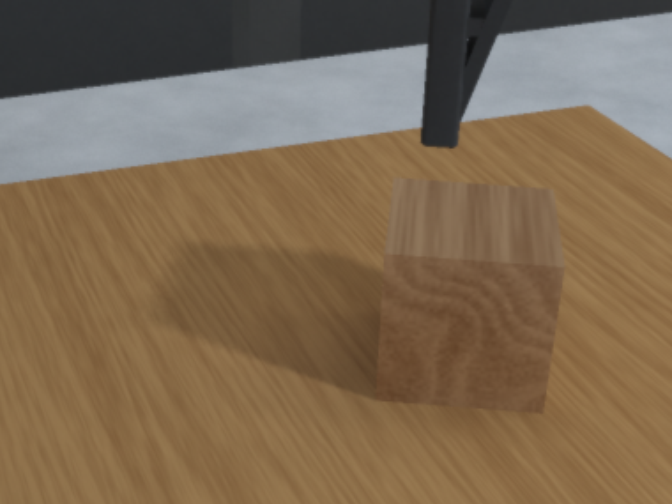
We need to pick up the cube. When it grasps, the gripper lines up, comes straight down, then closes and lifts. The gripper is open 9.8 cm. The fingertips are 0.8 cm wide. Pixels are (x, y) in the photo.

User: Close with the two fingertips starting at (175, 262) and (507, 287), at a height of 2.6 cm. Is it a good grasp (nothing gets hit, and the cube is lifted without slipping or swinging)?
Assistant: No
